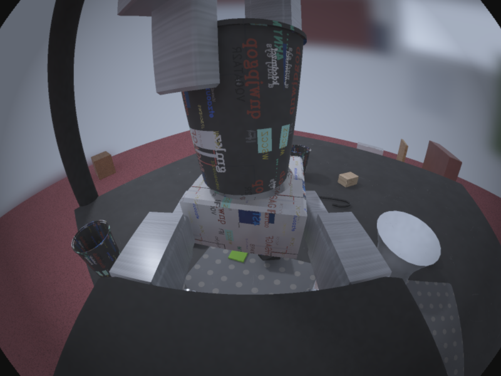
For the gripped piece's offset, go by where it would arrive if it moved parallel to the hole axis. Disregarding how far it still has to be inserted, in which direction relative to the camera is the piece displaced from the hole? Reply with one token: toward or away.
toward
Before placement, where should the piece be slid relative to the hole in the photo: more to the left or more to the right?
It should be slid more to the right.
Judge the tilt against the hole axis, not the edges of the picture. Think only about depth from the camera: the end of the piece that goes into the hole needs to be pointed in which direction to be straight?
Away from the camera
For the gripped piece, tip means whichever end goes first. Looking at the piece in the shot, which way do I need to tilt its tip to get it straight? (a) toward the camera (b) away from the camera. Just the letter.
b
